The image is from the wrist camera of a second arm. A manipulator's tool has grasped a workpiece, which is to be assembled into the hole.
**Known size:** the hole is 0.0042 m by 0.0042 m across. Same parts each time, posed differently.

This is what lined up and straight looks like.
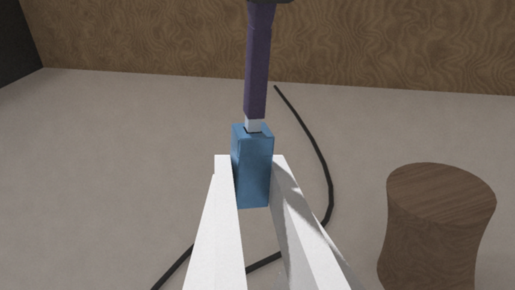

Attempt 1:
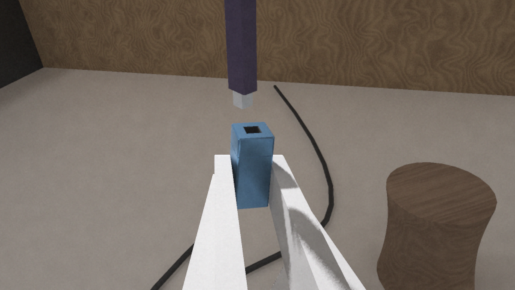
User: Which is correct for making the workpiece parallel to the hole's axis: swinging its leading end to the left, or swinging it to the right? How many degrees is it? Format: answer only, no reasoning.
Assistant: Left, 4 deg

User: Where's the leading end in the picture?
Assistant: (243, 105)

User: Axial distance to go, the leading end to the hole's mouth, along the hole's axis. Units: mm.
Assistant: 8.1 mm

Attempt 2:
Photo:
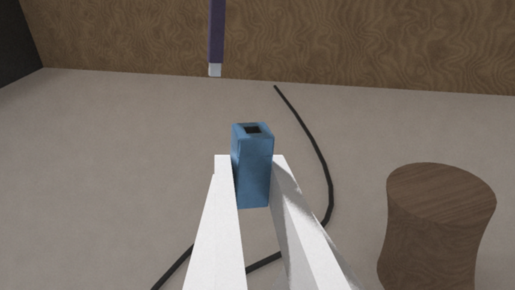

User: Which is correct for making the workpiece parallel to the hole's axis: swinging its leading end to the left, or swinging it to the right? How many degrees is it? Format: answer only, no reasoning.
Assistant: 0 deg

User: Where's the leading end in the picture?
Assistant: (214, 75)

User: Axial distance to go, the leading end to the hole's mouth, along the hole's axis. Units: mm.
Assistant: 5.8 mm

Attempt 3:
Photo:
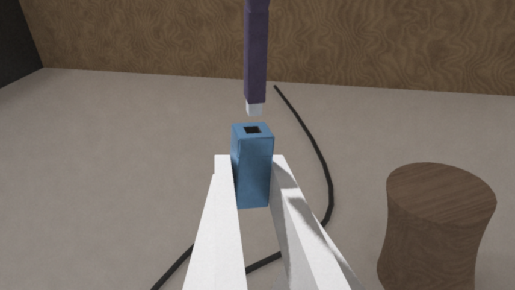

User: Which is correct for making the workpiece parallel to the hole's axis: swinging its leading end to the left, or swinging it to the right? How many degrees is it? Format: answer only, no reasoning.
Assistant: Left, 2 deg

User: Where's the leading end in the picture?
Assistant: (253, 112)

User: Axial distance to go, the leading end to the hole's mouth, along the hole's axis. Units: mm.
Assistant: 5.4 mm

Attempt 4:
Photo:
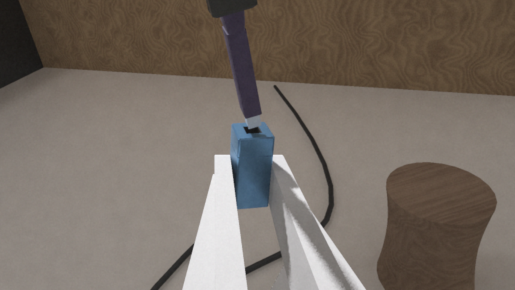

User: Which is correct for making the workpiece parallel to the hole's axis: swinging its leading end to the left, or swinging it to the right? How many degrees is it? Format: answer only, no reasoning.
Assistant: Left, 13 deg

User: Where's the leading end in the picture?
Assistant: (253, 124)

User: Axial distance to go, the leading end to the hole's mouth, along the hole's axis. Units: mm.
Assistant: 1.8 mm

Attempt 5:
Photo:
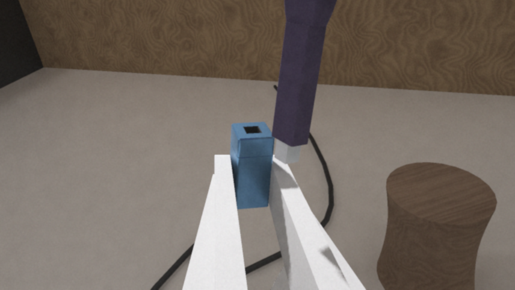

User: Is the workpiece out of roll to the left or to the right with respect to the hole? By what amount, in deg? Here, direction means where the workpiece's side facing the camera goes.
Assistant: Right, 21 deg

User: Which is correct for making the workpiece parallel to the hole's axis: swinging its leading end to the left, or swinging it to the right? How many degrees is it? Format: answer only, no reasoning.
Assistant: Right, 2 deg

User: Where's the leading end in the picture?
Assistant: (286, 159)

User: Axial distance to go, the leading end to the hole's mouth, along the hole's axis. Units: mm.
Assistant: 5.5 mm

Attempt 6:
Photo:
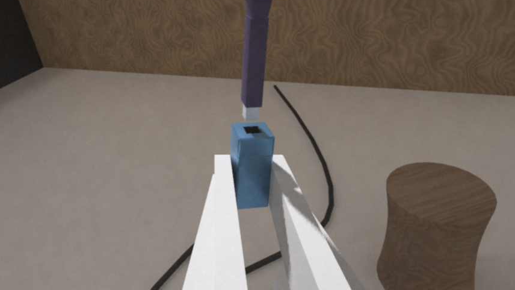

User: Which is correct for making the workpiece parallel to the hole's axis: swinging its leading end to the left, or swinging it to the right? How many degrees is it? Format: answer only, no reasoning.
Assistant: 0 deg

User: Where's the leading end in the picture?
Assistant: (250, 117)

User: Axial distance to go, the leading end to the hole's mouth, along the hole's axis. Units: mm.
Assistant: 2.2 mm

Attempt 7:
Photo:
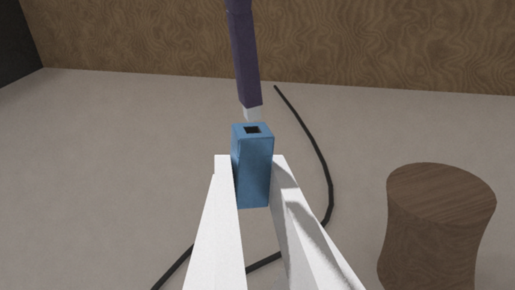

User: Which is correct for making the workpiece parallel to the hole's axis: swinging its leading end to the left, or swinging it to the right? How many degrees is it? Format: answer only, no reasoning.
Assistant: Left, 10 deg

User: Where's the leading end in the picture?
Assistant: (252, 117)

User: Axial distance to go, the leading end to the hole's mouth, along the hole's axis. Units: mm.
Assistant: 5.3 mm
